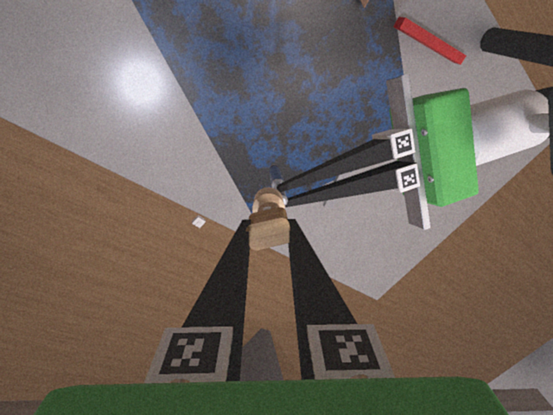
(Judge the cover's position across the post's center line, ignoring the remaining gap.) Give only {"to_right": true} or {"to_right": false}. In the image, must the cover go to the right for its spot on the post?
{"to_right": true}

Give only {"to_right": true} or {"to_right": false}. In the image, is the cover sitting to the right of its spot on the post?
{"to_right": false}
